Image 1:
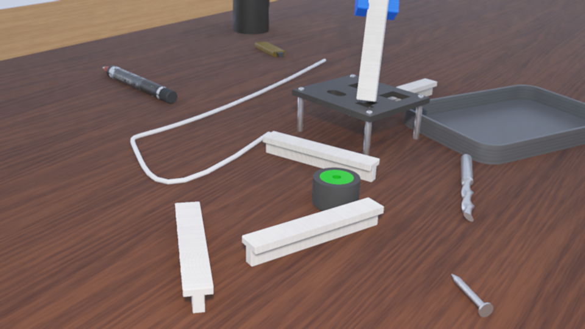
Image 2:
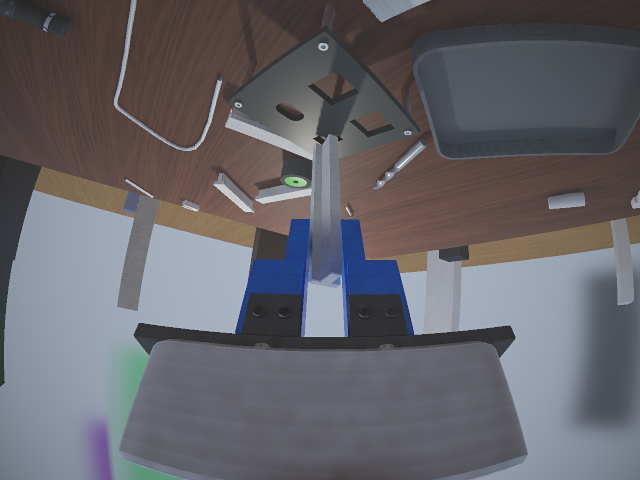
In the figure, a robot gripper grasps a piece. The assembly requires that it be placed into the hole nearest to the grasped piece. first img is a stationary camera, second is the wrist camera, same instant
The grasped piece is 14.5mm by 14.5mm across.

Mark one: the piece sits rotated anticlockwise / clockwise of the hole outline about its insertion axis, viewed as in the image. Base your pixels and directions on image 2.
anticlockwise

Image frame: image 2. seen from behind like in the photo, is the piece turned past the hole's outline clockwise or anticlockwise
anticlockwise

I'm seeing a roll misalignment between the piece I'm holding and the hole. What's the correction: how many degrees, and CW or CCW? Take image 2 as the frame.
25° CW

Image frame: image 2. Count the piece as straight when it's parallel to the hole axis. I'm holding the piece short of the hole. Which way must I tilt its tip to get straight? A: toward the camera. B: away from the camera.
A

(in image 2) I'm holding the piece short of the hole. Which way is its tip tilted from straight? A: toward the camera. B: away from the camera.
B

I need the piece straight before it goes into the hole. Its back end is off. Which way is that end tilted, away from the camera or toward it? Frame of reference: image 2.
Toward the camera.

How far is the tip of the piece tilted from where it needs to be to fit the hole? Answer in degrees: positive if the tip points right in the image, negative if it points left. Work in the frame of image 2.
-5°

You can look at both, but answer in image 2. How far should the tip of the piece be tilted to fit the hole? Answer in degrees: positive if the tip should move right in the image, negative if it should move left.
+5°
